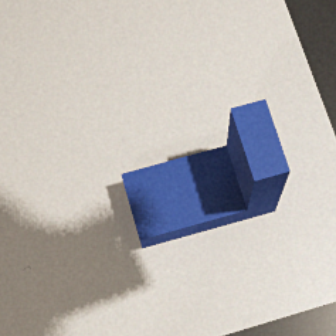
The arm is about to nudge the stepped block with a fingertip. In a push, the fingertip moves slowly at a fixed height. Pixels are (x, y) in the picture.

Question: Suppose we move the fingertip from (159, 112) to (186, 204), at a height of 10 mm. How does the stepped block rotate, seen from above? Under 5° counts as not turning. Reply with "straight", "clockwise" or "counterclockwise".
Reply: counterclockwise
